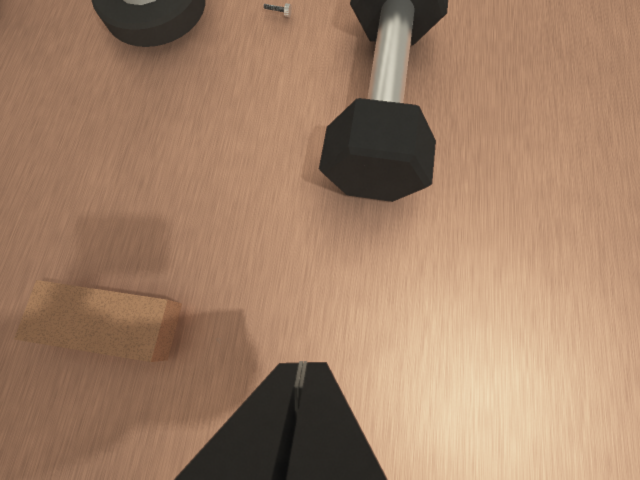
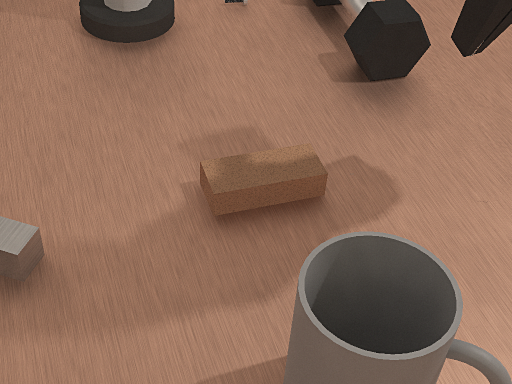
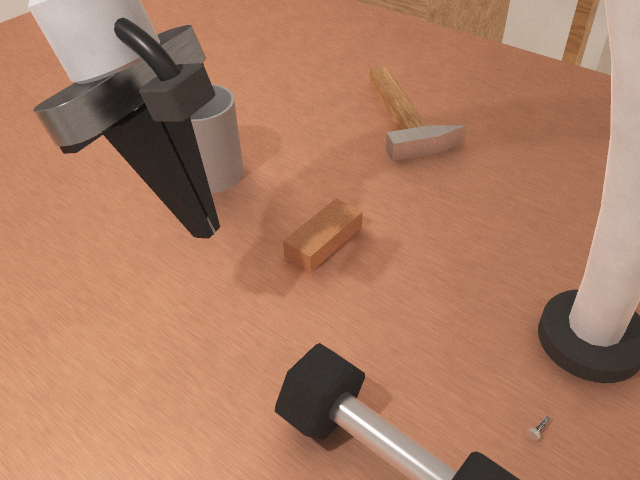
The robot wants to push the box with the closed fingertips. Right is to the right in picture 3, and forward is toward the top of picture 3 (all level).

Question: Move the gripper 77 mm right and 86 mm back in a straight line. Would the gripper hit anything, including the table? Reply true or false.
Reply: false
